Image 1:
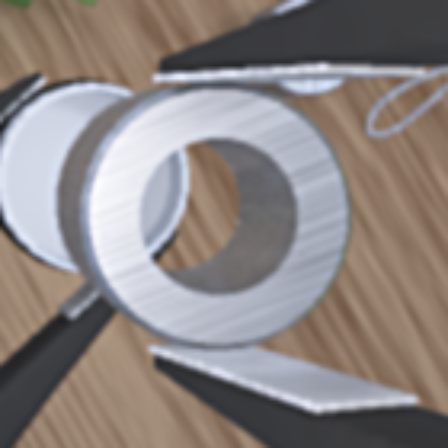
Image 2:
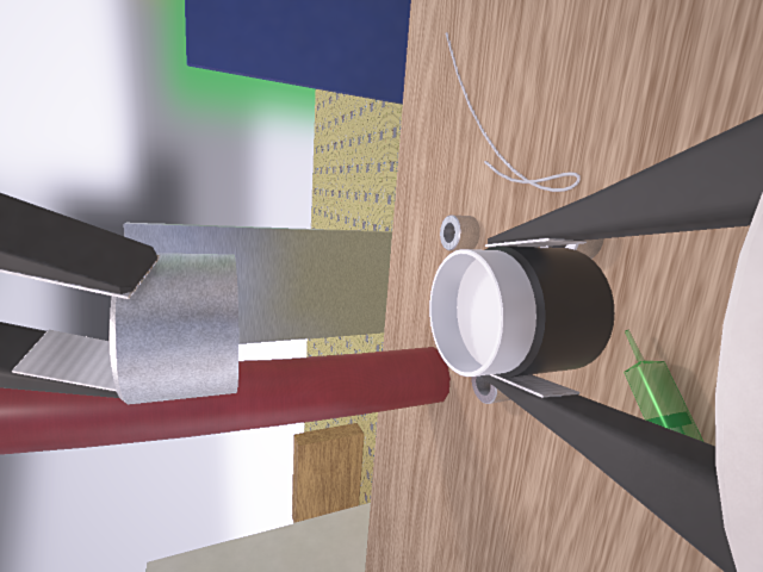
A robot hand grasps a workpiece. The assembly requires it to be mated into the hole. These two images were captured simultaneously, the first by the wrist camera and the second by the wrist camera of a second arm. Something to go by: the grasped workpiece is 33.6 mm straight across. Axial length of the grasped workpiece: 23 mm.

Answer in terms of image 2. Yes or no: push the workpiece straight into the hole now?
Yes. It's lined up and straight, so guide it straight in.
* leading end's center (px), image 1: (172, 203)
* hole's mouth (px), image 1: (93, 178)
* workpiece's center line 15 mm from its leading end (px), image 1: (200, 211)
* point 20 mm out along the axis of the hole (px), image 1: (112, 184)
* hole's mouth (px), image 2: (460, 312)
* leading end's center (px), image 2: (234, 322)
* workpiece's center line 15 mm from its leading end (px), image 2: (165, 325)
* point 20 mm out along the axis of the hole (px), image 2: (402, 315)
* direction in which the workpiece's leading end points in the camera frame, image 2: [0.92, -0.01, 0.39]
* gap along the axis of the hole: 0.0658 m
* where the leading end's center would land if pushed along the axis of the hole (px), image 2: (461, 313)
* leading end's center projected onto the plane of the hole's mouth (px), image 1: (91, 179)
